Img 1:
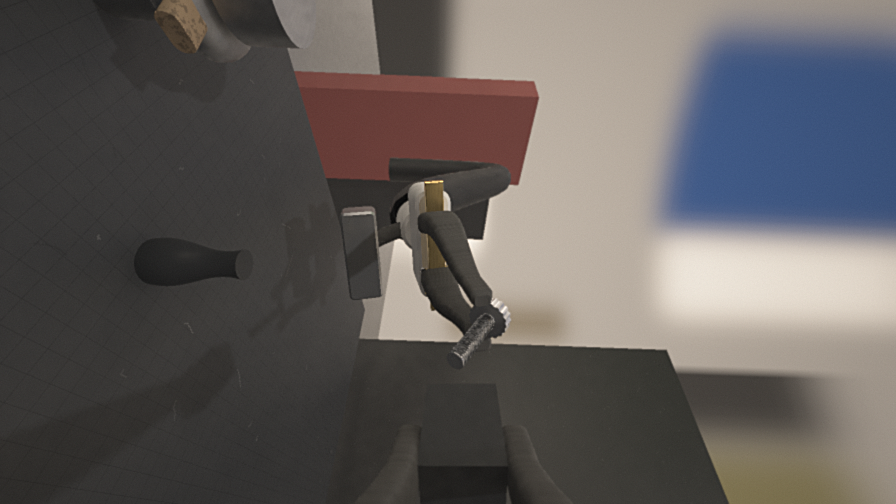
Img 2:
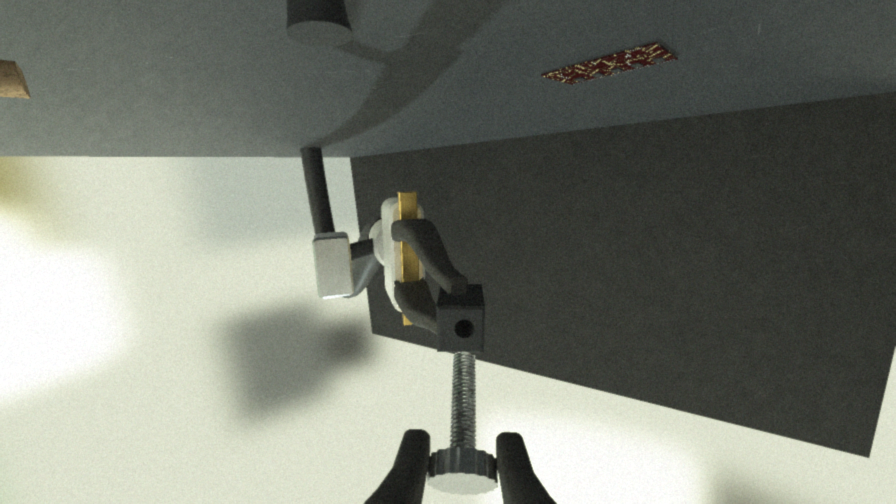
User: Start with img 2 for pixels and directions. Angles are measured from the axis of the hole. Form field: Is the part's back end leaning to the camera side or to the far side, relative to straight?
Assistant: The back end leans 27° to the far side.
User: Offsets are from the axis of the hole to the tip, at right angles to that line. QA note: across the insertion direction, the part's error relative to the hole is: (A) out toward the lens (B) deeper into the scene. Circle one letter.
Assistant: A
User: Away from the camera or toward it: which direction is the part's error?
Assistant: Toward the camera.
